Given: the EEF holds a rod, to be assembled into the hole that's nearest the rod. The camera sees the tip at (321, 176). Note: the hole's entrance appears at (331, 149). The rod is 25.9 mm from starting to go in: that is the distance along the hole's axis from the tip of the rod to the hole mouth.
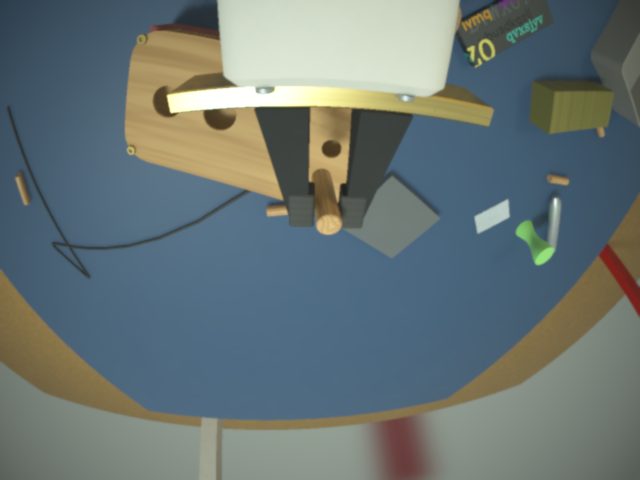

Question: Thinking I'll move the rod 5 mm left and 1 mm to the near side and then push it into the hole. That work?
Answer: No. That move goes the wrong way. Tilt the rod's tail end 4° left, pivoting on its tip. Move the rod 5 mm right and 1 mm to the near side. Then push it straight in.
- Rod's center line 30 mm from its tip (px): (328, 219)
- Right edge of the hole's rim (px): (341, 148)
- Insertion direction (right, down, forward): [0.02, -0.65, 0.76]
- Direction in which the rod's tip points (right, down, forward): [-0.06, -0.66, 0.75]
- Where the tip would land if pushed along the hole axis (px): (321, 152)
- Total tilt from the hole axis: 4°
